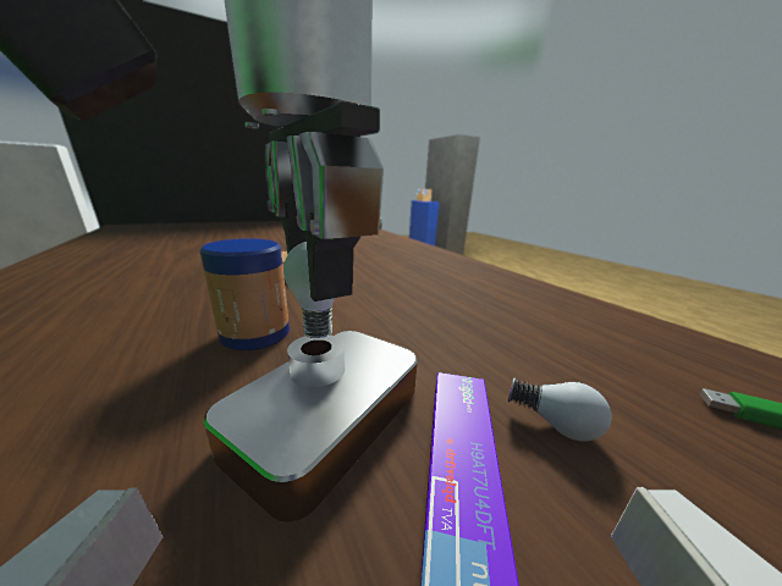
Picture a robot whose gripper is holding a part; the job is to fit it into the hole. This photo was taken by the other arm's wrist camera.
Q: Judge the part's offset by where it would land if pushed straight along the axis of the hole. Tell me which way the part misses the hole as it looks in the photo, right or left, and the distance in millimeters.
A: Right, 1.3 millimeters
